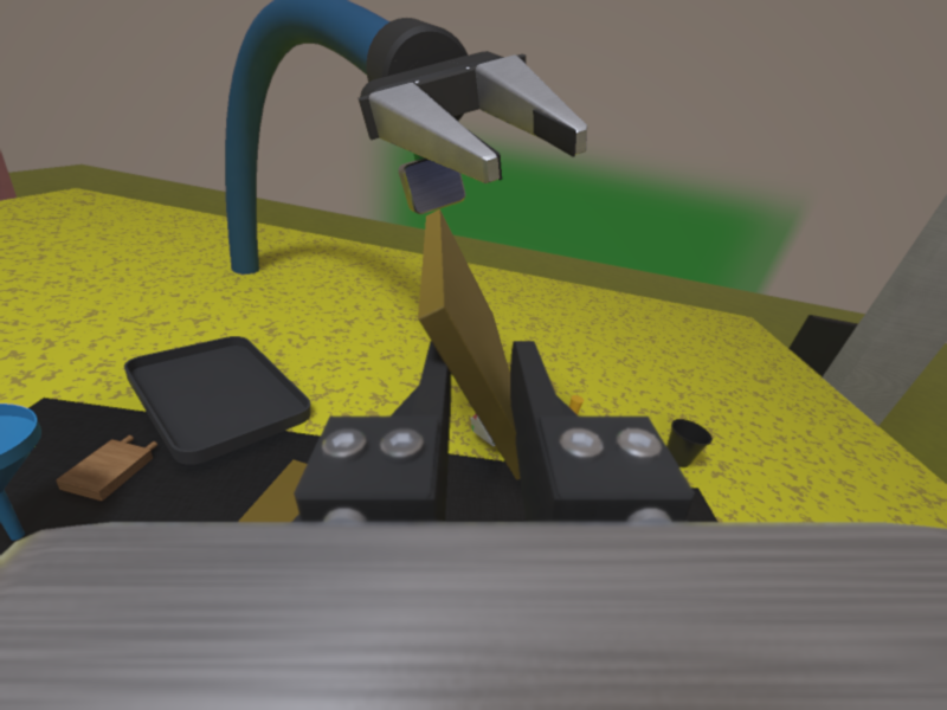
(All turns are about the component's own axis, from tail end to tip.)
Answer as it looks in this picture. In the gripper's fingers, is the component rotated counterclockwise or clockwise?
Counterclockwise

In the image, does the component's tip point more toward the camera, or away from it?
Away

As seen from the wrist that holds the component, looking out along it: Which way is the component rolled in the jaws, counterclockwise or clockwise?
Counterclockwise

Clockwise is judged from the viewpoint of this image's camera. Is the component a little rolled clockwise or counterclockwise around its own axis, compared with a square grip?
Counterclockwise
